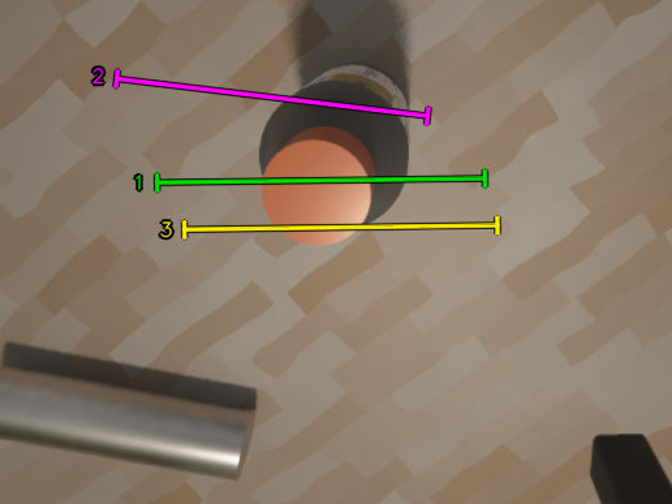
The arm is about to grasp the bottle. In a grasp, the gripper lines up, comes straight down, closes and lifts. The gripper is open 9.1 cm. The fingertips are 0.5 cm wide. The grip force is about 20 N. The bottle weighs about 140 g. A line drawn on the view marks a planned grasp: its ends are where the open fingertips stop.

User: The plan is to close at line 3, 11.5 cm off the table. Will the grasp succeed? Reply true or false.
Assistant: false
